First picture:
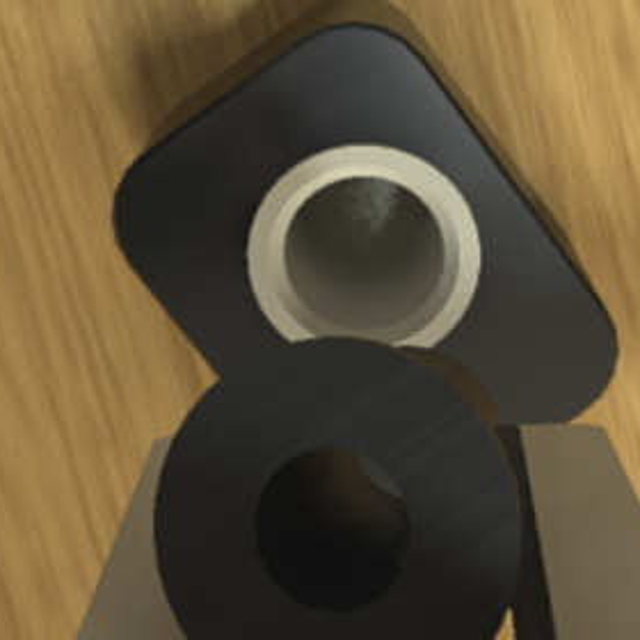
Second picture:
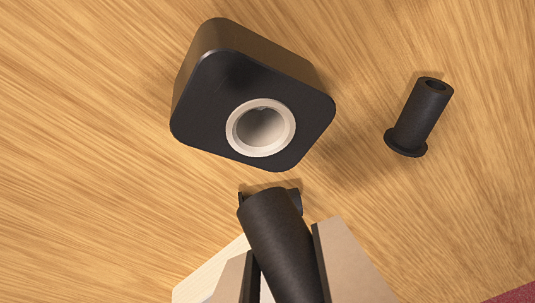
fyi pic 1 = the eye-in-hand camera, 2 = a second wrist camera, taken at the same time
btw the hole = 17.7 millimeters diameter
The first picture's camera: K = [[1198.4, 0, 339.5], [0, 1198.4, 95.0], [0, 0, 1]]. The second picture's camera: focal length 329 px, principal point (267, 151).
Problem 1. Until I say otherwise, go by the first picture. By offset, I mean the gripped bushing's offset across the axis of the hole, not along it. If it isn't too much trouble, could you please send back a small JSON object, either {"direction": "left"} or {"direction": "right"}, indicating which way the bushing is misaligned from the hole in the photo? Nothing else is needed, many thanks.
{"direction": "right"}

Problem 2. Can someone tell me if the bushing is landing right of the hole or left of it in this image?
It's landing right of it.

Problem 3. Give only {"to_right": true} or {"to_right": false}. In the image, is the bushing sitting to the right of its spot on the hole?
{"to_right": true}

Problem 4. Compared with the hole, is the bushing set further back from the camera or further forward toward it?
Further back

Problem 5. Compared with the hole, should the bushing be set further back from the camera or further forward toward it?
Further forward

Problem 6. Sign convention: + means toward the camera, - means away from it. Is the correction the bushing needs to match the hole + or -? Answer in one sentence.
The correction is +.

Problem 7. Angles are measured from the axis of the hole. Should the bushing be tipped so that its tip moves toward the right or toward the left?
Its tip should move toward the left.

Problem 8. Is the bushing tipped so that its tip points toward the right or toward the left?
Its tip points toward the right.

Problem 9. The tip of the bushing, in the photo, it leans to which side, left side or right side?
right

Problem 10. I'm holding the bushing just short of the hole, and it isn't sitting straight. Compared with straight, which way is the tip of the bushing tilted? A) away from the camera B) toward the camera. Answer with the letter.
A

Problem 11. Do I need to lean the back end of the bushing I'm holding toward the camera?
No.

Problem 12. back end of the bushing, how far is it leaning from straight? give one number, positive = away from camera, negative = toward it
-19.4°
